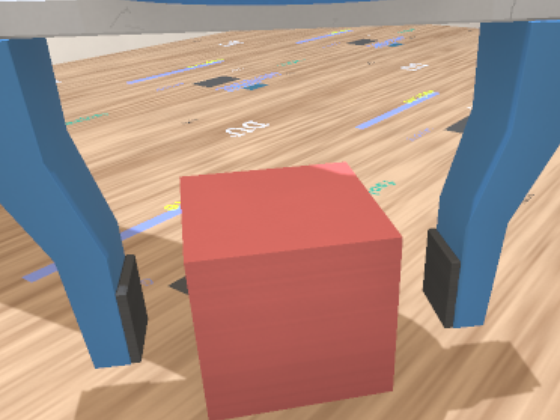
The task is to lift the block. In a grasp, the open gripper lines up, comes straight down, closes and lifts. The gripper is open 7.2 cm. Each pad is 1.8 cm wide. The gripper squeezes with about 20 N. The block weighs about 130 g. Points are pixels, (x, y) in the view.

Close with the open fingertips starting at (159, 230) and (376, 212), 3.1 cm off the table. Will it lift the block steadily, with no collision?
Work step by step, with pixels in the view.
Way in: clear.
The fingers overlap it by 1.9 cm from their tips.
Width at the pads: 5.2 cm
Once gripped, the pads press on it head-on.
Weight: about 130 g
Center of mass: (283, 281), 2.6 cm horizontally from the middle of where it's gripped
The pads can hold that.
Answer: Yes.
